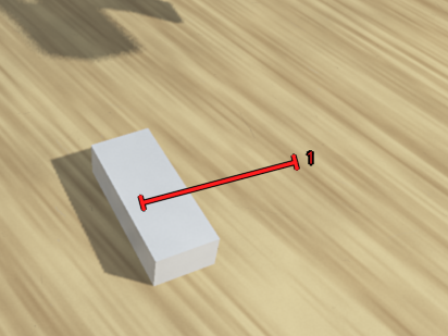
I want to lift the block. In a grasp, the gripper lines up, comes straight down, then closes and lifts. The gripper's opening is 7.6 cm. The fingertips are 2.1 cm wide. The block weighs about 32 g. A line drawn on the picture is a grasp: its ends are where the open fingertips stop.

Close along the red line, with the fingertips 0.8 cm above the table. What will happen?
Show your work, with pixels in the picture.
Open fingertips: [142, 202] and [295, 162]
Way in: a finger hits the block at [134, 172].
Answer: A finger hits the block on the way in.
